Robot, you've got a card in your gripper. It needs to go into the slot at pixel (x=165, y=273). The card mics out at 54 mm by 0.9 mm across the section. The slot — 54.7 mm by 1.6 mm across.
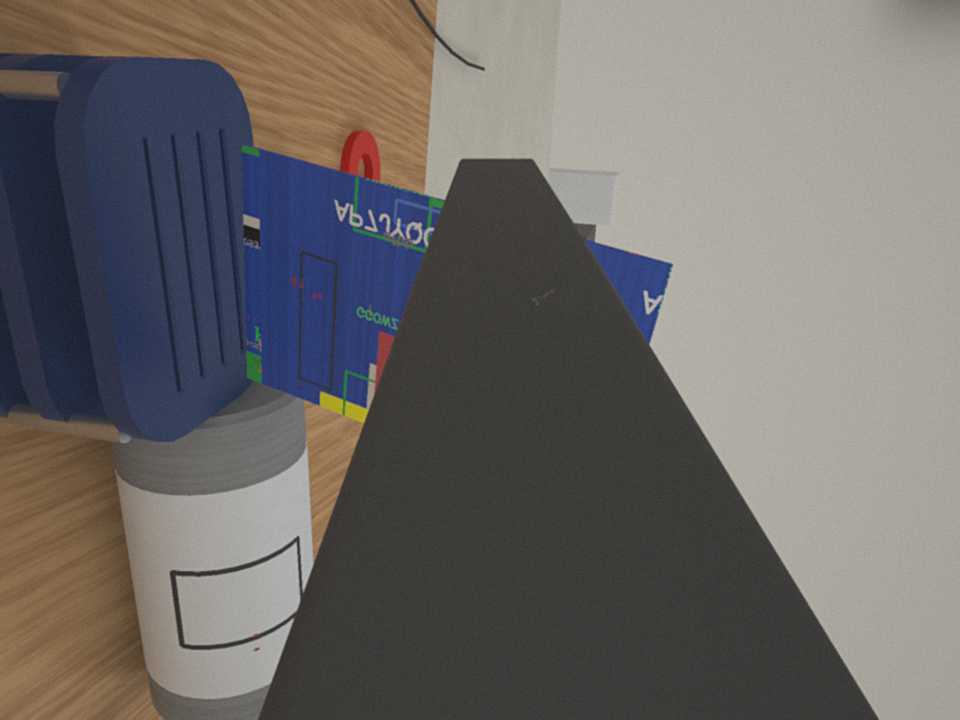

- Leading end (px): (245, 270)
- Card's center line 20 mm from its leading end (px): (324, 297)
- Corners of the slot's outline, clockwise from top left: (144, 142), (150, 142), (182, 386), (178, 389)
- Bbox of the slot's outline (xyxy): [144, 142, 182, 389]
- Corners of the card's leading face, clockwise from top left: (241, 151), (244, 150), (248, 370), (246, 372)
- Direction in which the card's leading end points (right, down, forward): [-0.91, -0.31, 0.28]
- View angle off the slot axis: 54°
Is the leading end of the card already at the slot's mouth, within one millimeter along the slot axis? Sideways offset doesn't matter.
No
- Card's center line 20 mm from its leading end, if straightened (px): (331, 278)
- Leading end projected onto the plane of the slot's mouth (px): (183, 264)
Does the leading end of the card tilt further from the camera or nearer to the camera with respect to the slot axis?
Further
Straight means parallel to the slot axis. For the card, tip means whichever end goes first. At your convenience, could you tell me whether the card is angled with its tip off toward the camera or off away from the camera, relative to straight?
Away
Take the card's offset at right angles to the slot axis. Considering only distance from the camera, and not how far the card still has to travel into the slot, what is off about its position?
It is too far from the camera
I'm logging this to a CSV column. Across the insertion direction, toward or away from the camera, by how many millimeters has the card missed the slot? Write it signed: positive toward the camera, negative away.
-5.9
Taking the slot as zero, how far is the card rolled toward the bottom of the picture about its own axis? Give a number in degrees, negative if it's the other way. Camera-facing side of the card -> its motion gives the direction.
+6
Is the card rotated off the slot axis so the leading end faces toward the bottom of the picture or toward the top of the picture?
Up
